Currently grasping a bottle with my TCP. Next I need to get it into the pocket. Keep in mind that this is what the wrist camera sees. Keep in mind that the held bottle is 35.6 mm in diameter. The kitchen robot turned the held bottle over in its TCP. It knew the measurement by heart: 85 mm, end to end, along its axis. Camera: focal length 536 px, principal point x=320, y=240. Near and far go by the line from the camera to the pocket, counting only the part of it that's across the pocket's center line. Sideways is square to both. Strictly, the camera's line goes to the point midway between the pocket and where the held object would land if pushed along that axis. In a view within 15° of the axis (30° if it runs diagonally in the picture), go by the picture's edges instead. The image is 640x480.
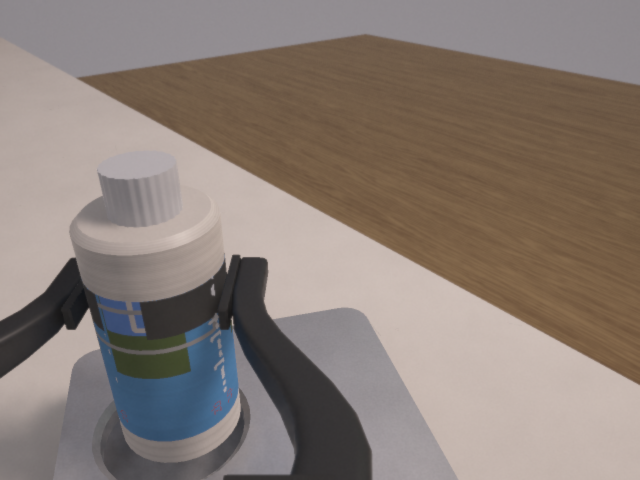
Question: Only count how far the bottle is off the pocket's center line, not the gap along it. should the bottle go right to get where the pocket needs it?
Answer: no

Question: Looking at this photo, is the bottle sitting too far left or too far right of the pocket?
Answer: It's sitting too far right.

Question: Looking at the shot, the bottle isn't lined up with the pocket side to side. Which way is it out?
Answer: Right
